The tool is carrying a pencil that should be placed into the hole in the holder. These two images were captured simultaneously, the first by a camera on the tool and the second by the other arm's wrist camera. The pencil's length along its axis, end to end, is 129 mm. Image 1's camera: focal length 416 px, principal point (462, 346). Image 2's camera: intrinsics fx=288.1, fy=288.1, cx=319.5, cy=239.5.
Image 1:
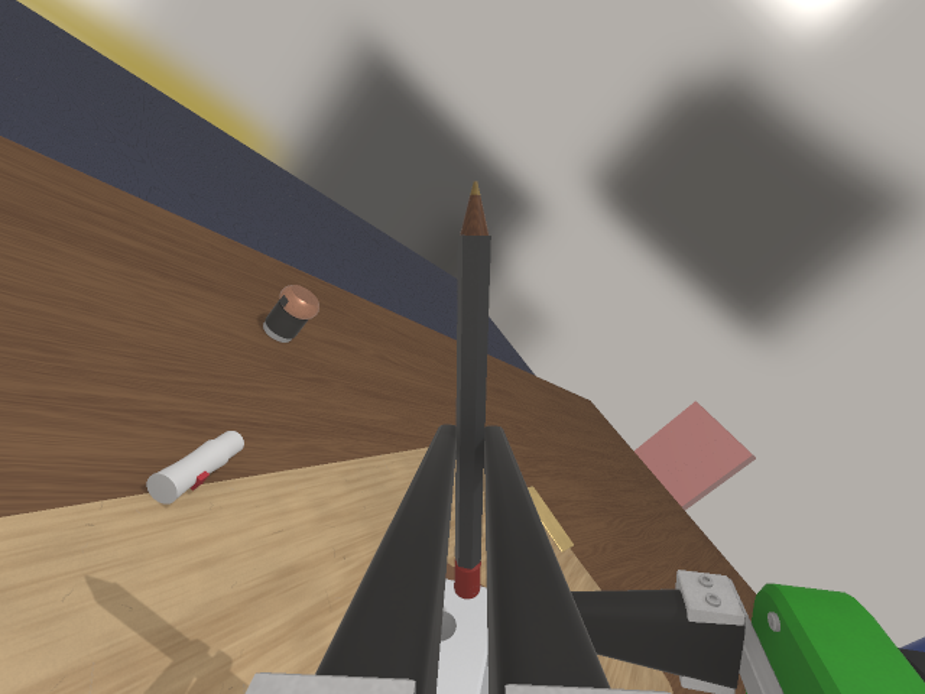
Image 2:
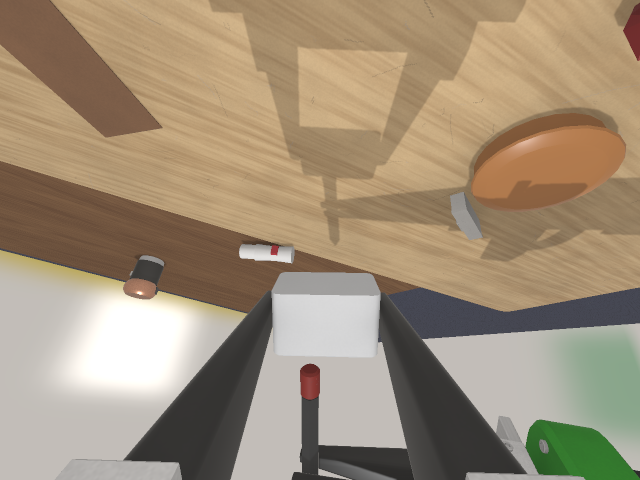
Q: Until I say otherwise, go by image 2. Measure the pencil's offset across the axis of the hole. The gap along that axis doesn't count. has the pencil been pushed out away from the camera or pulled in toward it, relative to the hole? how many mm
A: pulled in toward the camera, 7.8 mm
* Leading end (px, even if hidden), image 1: (467, 590)
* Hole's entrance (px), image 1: (439, 625)
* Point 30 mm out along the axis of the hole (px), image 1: (439, 552)
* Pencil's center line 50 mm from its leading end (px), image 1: (469, 459)
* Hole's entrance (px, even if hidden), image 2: (322, 334)
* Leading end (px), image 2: (310, 368)
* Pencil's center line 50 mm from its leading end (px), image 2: (310, 460)
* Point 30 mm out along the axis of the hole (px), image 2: (322, 391)
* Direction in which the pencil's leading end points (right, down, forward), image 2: [0.00, -0.98, -0.21]
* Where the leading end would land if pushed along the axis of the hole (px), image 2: (310, 344)
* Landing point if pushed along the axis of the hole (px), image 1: (466, 617)
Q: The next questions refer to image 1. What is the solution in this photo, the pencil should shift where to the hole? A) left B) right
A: A
